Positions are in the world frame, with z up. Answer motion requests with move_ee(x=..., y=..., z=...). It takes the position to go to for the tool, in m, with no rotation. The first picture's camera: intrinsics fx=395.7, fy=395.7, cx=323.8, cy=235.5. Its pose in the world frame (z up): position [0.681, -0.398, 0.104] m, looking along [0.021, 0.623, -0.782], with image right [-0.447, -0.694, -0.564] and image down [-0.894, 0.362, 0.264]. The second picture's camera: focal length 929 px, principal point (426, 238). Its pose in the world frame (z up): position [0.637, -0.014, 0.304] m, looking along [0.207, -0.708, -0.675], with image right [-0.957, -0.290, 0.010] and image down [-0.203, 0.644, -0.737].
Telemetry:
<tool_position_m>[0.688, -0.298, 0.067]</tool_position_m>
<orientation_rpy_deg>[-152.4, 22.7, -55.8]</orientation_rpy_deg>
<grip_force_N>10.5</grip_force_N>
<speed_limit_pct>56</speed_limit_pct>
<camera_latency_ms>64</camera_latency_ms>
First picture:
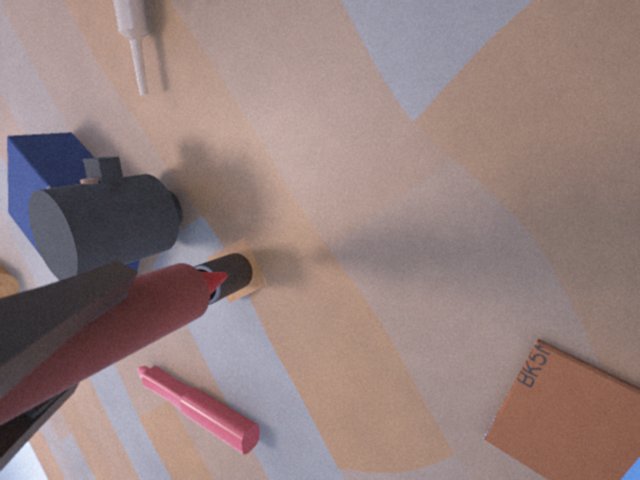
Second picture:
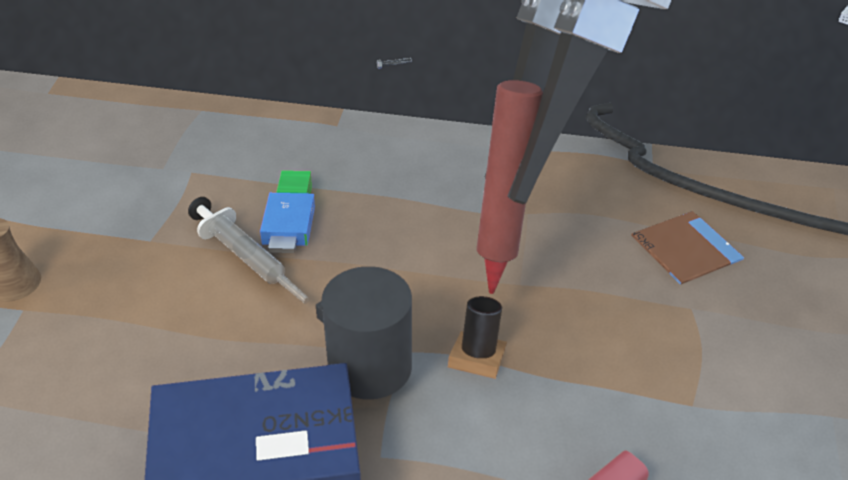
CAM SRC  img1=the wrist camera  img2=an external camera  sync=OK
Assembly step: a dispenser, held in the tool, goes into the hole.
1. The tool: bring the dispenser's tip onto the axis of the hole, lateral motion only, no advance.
move_ee(x=0.688, y=-0.288, z=0.070)
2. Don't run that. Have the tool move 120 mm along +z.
move_ee(x=0.688, y=-0.298, z=0.187)
